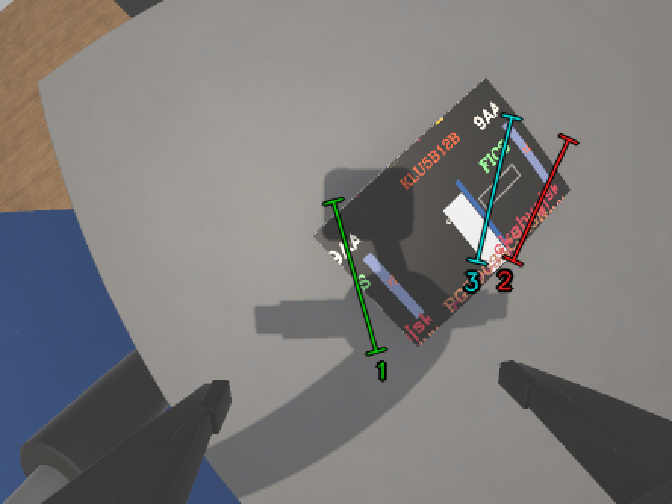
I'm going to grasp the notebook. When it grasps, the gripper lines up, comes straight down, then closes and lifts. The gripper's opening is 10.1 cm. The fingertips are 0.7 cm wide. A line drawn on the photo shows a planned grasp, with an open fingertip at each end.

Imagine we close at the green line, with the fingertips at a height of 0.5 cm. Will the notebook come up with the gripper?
No
